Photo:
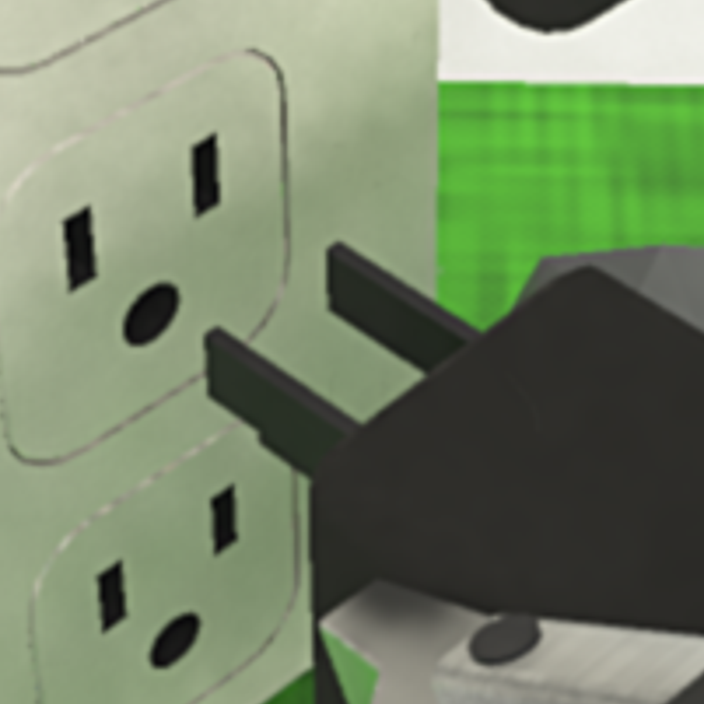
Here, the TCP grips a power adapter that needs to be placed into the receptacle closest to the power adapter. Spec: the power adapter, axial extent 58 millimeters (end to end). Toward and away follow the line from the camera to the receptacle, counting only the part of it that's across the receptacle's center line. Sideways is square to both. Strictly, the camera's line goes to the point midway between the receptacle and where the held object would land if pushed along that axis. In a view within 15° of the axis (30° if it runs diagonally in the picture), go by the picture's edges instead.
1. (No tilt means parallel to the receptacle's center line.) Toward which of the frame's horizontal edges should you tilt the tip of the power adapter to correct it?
Toward the top edge
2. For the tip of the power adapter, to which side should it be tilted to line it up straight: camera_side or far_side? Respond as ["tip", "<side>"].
["tip", "far_side"]
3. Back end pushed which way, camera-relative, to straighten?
Toward the camera.
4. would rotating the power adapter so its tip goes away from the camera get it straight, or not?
yes
